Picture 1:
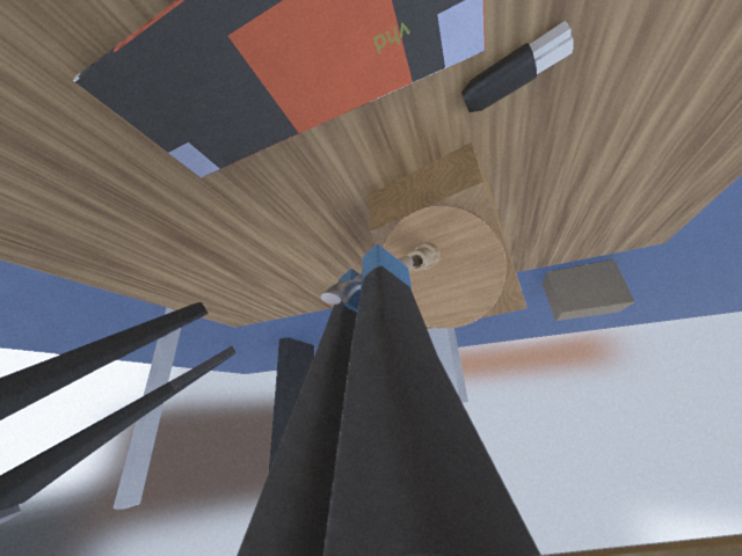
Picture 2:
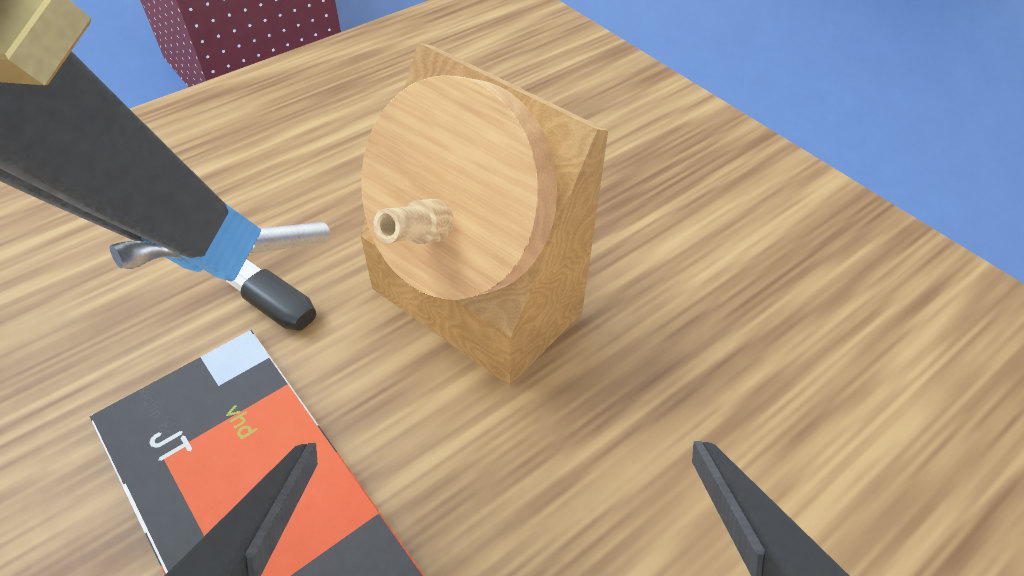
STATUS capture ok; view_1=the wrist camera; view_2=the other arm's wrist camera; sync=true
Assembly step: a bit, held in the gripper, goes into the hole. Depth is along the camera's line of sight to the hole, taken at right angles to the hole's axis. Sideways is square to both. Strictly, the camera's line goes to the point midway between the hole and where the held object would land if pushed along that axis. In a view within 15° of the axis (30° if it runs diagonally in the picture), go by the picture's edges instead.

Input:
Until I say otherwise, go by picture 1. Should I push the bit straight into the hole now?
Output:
Not yet. Shift the bit 1.6 mm toward the bottom of the picture and 3.8 mm away from the viewer. Then guide it straight in.
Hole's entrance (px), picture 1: [415, 261]
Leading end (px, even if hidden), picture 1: [406, 262]
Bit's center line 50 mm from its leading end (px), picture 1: [354, 287]
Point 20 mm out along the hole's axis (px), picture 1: [403, 267]
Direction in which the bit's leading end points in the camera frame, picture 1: [0.44, -0.21, 0.87]
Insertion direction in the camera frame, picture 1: [0.44, -0.21, 0.87]
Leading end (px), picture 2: [324, 232]
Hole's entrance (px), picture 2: [386, 226]
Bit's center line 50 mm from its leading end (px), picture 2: [170, 250]
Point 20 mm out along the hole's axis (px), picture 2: [341, 231]
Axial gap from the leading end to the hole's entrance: 23.3 mm
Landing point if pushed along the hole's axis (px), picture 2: [376, 226]
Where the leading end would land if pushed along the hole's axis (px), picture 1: [420, 255]
